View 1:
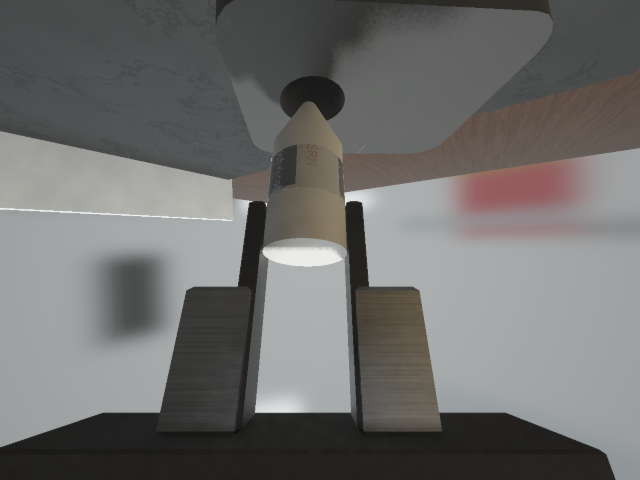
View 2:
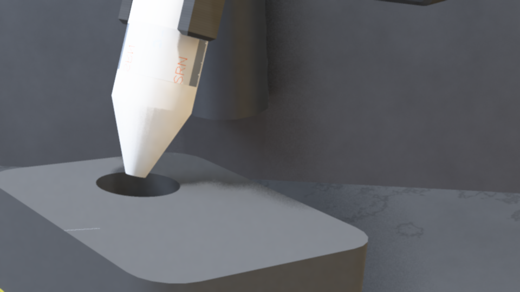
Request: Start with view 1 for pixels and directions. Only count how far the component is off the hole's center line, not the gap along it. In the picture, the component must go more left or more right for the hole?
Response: More right

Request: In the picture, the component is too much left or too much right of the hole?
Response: Too much left

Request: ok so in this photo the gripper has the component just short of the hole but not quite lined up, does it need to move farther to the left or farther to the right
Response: farther to the right

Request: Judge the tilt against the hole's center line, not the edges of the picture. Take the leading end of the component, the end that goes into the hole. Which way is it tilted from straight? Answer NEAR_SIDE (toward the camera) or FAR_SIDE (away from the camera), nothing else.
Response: FAR_SIDE

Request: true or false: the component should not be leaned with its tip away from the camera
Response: true

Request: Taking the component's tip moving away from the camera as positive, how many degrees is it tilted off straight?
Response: 14°

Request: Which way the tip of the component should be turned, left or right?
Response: It should be turned to the left.

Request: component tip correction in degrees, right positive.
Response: -3
